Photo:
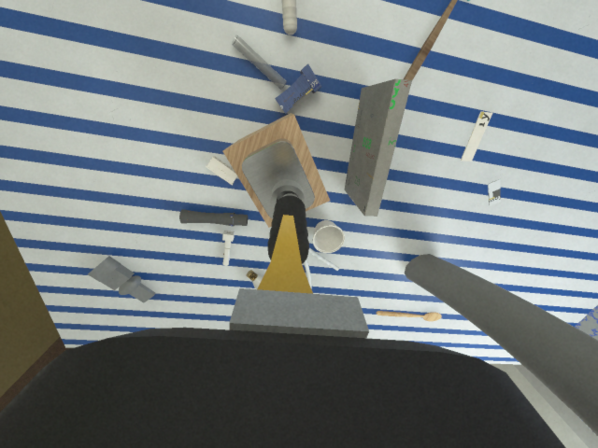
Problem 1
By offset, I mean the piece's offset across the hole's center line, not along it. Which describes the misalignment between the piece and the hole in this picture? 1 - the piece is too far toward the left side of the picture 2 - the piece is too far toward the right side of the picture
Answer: 2
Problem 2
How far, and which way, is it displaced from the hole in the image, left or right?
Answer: 1.9 mm right
